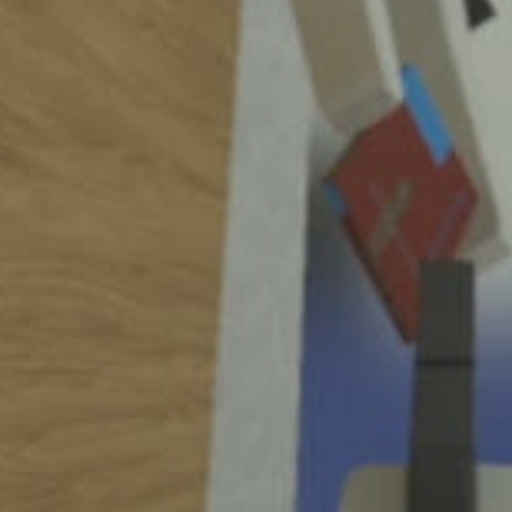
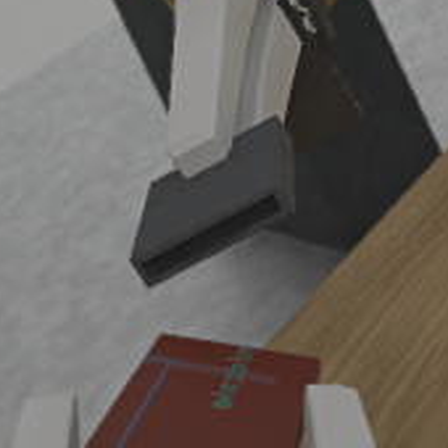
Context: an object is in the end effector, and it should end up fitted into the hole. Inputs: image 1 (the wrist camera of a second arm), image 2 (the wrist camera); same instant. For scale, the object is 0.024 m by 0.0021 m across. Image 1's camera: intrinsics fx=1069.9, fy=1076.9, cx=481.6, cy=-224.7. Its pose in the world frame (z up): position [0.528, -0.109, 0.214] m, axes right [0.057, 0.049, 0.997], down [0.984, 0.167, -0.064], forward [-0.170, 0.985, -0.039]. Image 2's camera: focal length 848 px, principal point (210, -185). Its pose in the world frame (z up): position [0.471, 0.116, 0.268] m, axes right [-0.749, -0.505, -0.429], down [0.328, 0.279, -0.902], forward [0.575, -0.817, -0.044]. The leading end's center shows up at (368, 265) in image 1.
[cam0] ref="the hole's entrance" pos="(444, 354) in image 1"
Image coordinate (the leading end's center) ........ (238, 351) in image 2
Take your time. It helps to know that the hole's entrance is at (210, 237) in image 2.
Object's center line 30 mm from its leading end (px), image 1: (436, 139)
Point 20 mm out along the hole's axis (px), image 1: (448, 229)
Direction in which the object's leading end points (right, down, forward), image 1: [-0.25, 0.21, -0.94]
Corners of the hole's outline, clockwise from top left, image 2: (140, 264), (272, 193), (283, 210), (150, 280)
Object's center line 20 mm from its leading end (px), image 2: (197, 439)
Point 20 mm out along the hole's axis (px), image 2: (199, 326)
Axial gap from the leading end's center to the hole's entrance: 13.7 mm
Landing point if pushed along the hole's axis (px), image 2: (242, 289)
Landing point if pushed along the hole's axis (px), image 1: (357, 354)

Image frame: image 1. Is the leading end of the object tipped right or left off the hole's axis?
Left

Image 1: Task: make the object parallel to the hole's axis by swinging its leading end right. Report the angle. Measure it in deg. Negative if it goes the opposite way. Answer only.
16

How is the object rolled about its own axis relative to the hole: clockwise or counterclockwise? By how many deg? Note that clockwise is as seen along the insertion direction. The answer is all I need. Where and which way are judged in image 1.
Clockwise, 29 degrees

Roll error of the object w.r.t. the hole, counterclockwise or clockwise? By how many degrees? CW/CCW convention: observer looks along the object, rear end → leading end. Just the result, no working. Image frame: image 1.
Clockwise, 29 degrees

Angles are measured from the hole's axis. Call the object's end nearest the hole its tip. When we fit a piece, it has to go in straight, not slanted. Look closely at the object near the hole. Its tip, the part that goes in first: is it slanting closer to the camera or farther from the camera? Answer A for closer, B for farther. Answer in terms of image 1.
A

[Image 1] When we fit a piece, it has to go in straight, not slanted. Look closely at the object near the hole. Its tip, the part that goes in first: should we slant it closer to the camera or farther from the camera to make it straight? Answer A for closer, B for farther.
B

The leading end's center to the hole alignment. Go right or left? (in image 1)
Right

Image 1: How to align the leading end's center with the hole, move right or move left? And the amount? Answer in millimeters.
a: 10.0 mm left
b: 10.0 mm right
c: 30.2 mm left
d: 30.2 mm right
b
